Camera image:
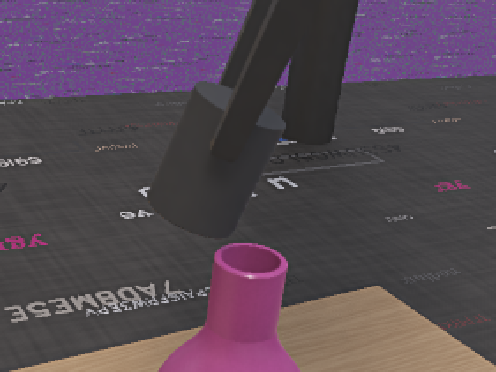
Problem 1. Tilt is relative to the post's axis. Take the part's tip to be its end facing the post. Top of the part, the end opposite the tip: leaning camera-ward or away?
Away

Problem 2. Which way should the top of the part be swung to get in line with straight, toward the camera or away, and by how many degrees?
Toward the camera, 2°

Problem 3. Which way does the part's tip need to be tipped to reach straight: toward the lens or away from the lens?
Away from the lens, by 2°.

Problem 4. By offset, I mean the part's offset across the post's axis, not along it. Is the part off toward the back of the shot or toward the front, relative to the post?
Toward the back

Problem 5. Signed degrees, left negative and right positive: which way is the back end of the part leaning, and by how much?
+18°

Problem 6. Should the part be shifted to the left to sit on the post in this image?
No

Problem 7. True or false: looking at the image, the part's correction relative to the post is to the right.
True

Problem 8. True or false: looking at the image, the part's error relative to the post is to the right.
False
